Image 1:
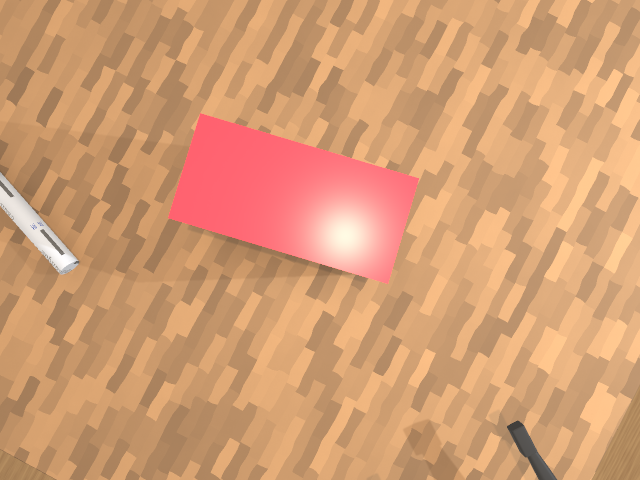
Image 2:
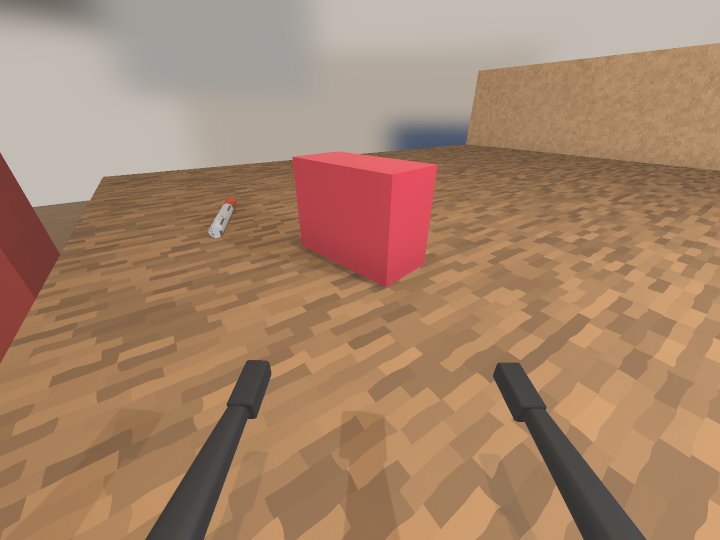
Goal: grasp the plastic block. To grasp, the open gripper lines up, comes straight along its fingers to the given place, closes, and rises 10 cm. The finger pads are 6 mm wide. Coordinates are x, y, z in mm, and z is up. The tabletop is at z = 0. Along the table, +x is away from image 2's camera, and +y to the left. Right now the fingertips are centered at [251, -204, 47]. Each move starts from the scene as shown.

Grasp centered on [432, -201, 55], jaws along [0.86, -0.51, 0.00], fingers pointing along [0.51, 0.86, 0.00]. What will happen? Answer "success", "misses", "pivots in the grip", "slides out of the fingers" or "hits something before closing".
pivots in the grip

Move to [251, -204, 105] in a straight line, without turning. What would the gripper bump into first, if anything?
Nothing

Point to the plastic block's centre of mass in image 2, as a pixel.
[359, 211]

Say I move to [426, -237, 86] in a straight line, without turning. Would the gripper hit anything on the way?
Yes

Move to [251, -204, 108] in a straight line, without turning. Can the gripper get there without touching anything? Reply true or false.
true
